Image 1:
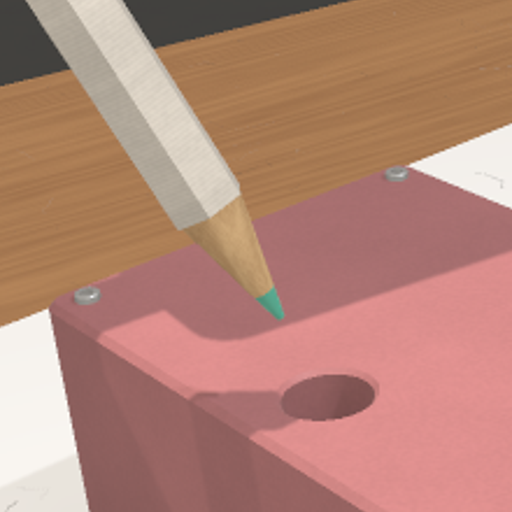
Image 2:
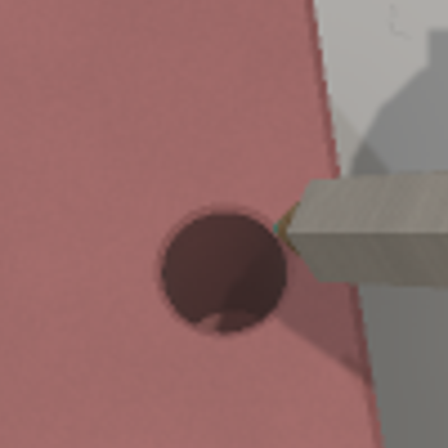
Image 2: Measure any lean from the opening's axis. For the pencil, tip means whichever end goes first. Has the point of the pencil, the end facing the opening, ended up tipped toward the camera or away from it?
Away from it

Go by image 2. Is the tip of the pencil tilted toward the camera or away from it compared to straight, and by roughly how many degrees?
Away from the camera, 18°

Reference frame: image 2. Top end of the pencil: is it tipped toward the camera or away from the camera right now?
toward

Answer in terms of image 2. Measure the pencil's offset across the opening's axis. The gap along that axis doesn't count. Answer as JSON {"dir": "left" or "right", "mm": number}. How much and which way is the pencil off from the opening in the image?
{"dir": "right", "mm": 5.6}

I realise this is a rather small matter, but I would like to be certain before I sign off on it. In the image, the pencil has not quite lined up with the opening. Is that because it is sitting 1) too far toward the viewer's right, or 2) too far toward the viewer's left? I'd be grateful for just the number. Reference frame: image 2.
1

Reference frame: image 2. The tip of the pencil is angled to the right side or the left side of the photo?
It is angled to the left side.
